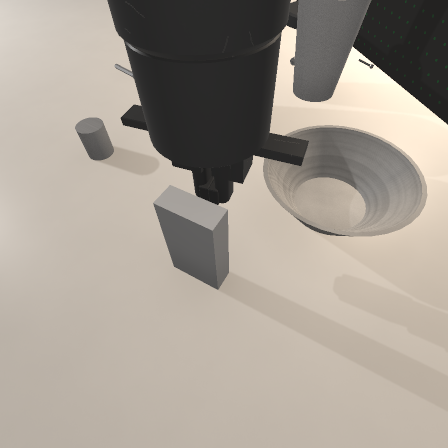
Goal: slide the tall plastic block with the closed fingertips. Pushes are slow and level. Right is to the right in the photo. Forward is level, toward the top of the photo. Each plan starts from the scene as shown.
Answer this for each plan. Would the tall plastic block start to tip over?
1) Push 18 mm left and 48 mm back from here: Yes.
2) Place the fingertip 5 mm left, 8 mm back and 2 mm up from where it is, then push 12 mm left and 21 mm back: Yes.
